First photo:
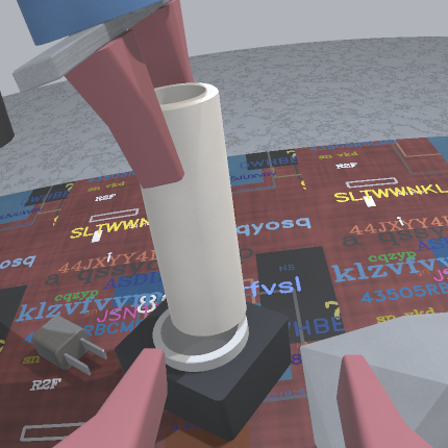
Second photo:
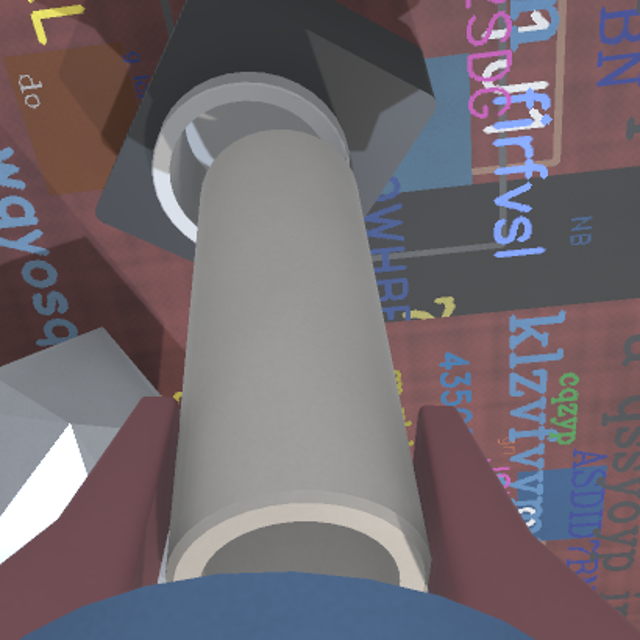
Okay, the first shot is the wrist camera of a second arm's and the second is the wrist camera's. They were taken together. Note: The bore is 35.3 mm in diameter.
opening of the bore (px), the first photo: (199, 326)
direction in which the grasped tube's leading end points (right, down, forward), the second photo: [-0.04, -0.60, 0.80]

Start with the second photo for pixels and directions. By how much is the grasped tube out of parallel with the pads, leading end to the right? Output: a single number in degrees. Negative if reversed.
-4
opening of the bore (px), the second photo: (250, 178)
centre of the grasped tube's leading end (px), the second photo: (279, 202)
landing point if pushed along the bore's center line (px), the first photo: (209, 316)

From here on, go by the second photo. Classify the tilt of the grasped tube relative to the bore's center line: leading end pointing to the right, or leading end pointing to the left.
left

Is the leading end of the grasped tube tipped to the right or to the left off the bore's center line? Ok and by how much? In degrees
left, 4 degrees
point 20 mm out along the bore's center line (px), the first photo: (190, 292)
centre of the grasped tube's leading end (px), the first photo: (208, 310)
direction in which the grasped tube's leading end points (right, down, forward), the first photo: [0.10, 0.79, 0.61]
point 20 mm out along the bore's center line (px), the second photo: (244, 225)
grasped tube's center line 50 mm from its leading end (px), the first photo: (190, 211)

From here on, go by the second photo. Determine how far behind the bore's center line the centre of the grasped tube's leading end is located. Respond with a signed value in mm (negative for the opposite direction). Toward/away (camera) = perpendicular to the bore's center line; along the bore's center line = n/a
3.2
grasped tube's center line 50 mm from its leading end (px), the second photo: (287, 348)
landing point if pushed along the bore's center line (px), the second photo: (280, 194)

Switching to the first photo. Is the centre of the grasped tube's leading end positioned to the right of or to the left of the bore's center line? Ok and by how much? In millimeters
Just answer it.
right, 5.7 mm

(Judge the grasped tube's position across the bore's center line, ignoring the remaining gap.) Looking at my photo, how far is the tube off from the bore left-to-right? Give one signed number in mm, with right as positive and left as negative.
+5.7 mm
